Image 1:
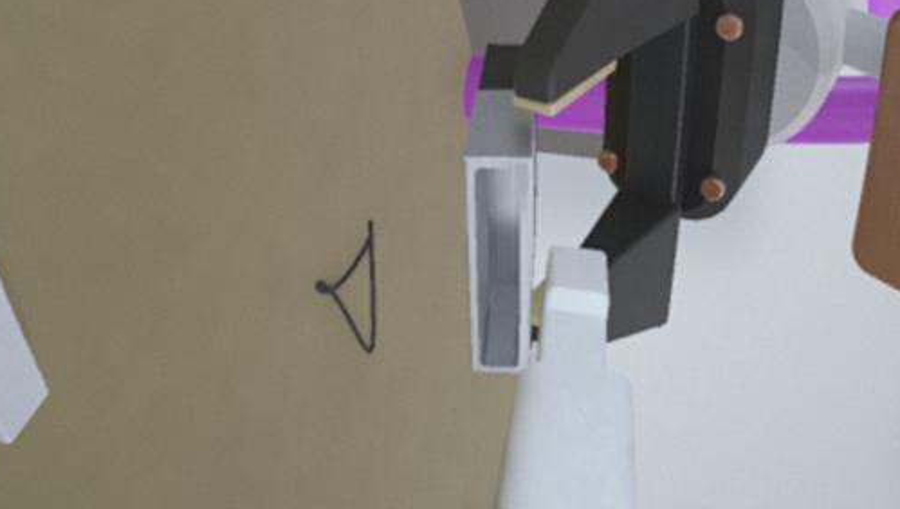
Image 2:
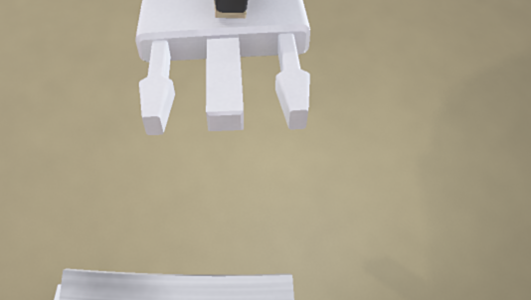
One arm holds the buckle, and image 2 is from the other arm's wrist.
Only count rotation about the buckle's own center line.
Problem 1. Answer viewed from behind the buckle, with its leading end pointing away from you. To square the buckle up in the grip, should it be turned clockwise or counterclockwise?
counterclockwise

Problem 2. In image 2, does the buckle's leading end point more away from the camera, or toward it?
toward

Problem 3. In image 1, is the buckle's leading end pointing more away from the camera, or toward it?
away
